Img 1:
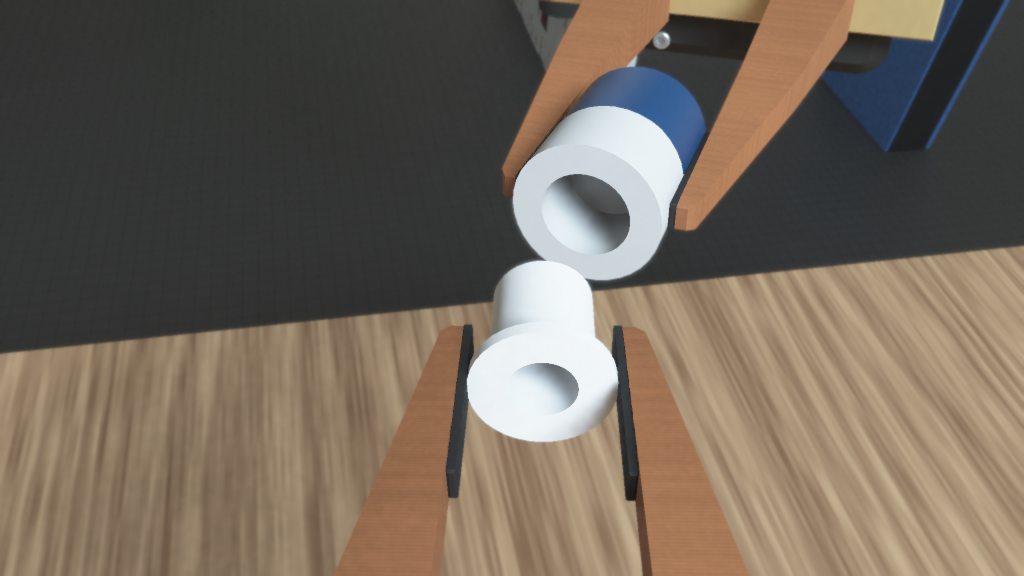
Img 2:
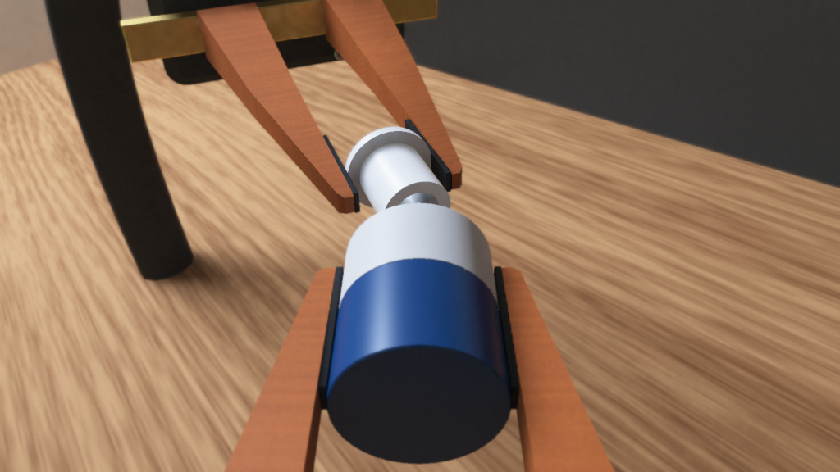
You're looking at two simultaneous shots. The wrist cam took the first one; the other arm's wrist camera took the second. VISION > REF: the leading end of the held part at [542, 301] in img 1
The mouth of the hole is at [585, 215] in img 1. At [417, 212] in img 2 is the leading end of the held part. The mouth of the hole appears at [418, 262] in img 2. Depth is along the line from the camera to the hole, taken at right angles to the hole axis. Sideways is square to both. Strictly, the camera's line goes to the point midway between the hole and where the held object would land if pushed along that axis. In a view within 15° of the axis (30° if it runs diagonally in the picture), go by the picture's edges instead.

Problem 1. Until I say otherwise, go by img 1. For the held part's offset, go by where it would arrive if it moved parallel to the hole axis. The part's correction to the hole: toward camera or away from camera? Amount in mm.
Toward camera, 2.7 mm.
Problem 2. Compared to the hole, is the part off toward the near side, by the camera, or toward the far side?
Toward the far side, 2.7 mm.
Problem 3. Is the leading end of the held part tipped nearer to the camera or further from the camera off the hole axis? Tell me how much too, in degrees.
10° further
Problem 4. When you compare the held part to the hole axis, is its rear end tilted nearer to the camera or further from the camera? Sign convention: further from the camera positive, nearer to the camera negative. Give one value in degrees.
-10
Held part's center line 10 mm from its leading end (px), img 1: [542, 344]
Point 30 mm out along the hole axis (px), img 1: [515, 324]
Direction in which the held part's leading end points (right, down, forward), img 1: [0.03, -0.60, 0.80]
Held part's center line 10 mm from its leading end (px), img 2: [401, 187]
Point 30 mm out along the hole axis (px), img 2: [418, 174]
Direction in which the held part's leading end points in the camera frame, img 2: [0.36, 0.57, -0.74]
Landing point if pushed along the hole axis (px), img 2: [417, 276]
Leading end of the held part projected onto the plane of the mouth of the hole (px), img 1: [585, 231]
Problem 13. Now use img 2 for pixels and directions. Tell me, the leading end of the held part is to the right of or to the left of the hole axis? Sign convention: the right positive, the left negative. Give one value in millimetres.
-0.2
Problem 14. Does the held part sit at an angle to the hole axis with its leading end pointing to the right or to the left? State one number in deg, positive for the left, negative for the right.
-21
